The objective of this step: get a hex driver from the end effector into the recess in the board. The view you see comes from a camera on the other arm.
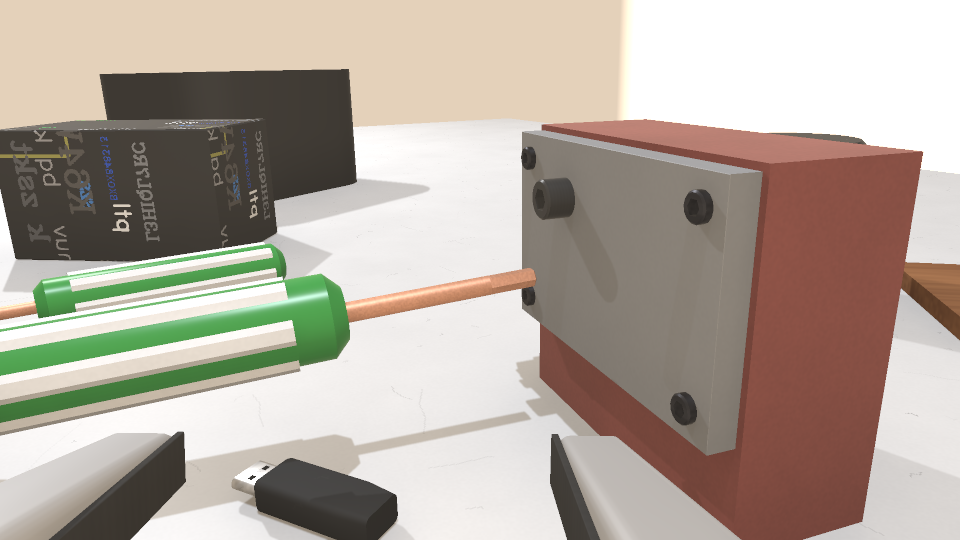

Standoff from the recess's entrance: 1.3 mm

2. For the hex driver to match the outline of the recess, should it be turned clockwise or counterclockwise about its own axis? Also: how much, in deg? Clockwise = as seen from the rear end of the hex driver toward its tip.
0.0°

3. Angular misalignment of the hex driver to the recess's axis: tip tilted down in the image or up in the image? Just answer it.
Up
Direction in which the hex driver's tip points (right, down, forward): [0.94, -0.17, 0.30]
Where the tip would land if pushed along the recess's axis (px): (538, 275)
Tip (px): (533, 276)

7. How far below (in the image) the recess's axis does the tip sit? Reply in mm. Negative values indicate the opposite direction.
15.6

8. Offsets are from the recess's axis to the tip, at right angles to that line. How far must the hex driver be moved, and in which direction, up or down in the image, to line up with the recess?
15.6 mm up

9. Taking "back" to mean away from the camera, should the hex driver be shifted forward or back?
forward

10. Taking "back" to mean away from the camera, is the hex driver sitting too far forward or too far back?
too far back
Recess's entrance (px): (539, 199)
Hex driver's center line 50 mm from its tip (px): (289, 323)

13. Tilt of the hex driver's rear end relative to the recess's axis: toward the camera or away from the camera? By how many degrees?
Away, 0.9°
